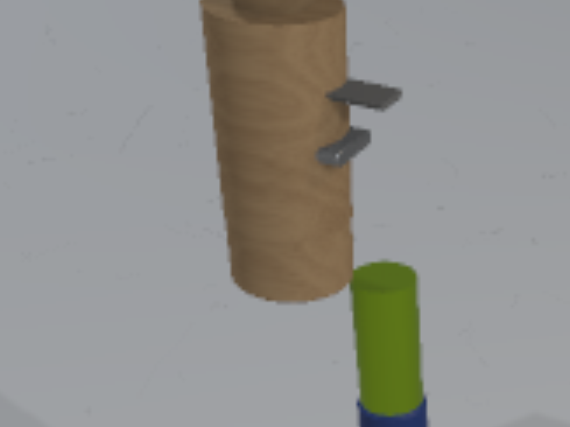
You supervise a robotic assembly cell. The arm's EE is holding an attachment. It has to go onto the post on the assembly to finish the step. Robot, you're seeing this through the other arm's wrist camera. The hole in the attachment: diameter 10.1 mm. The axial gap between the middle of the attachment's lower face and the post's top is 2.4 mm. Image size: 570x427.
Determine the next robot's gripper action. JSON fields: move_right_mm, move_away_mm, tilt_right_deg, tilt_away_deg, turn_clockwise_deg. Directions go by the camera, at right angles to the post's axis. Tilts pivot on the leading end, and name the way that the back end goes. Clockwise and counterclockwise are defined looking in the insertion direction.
{"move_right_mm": 12.1, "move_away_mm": 2.5, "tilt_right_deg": -3, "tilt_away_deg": 1, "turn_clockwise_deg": 0}
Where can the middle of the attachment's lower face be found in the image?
(293, 274)
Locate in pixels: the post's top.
(383, 276)
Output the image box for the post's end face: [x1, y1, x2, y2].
[349, 261, 417, 293]
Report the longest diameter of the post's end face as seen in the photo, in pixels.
68
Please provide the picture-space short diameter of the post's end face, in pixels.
32
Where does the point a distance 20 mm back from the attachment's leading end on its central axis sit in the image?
(282, 125)
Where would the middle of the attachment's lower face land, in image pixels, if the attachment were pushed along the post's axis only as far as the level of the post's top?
(295, 290)
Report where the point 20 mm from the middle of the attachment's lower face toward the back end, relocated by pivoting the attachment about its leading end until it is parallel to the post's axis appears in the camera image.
(274, 124)
